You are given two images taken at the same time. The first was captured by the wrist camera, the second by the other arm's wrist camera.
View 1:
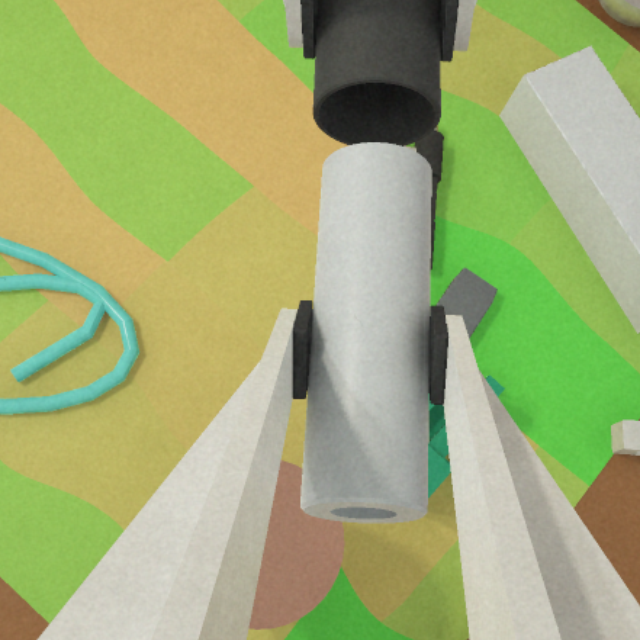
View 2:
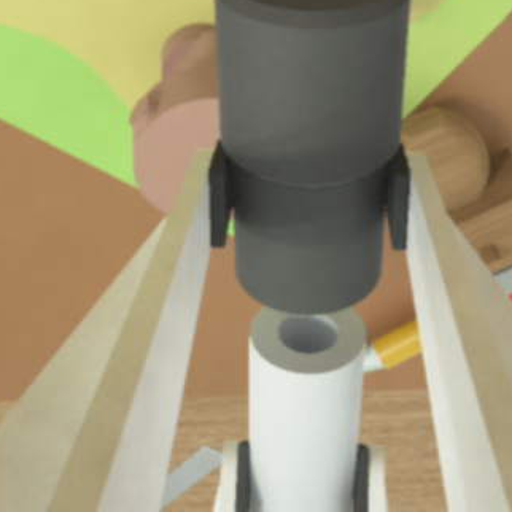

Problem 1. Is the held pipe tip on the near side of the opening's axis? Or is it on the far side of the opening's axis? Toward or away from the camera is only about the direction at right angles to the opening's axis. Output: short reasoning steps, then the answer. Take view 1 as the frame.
View 1: tip at [376, 172], opening at [376, 116]
View 2: tip at [308, 331], opening at [308, 265]
Let g be the gap along the axis, d the offset away from view 1's camera, and s the offset to the right in view 1
s ≈ 0.2 mm
In view 1 it looks 10.2 mm out along the axis: 0.84 g + 0.54 d = 10.2
In view 2 it looks 11.5 mm out along the axis: 0.76 g - 0.65 d + 0.01 s = 11.5
Solving: g = 13.4 mm, d = -2.0 mm
Answer: near side
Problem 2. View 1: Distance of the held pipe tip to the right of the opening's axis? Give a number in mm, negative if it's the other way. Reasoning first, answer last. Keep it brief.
Tip at [376, 172], opening at [376, 116]
Gap along the axis ≈ 13.5 mm
Pushed straight in, it lands at [377, 111]
Its miss has a component of 1.0 px right
Scale that way ≈ 5.17 px/mm
Offset = 1.0 / 5.17 = 0.2 mm
Answer: 0.2
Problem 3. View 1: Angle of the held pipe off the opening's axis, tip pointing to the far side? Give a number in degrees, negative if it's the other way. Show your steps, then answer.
If it were straight, the held pipe would be seen about 60° from end-on
It's seen about 59° from end-on
Its back end leans 60 - 59 = 1° to the near side, so its tip points to the far side
Answer: 1
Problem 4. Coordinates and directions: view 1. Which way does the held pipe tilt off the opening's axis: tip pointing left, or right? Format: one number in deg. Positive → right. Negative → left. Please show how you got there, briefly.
Tip at [376, 172]
50 mm back along its center line: [366, 434]
If it were straight, that would be at [372, 435]
The difference has a component of 5.7 px left
At about 6.02 px/mm, that's 5.7 / 6.02 = 0.9 mm
Its back end leans asin(0.9 / 50) = 1° that way, so its tip points right
Answer: 1
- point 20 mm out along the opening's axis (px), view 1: [375, 208]
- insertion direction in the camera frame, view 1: [0.02, -0.93, 0.37]
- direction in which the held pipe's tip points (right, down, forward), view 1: [0.04, -0.92, 0.39]
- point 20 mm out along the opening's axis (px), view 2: [306, 350]
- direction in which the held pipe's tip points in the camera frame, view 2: [0.04, -0.85, -0.53]
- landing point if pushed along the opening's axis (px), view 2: [309, 273]
